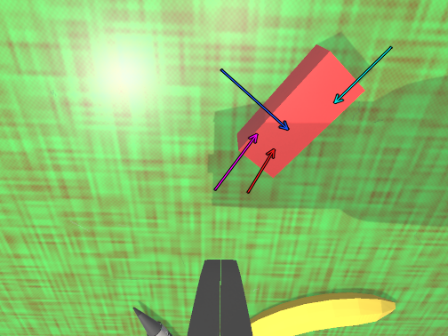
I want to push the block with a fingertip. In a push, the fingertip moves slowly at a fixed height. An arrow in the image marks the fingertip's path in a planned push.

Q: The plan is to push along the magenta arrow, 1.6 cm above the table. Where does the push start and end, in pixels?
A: From (215, 189) to (256, 134)

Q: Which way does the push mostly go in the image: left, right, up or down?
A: up

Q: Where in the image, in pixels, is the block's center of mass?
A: (293, 114)

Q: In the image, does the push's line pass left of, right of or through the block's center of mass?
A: Left of it

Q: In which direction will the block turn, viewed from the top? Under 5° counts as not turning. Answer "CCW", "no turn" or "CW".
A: CW
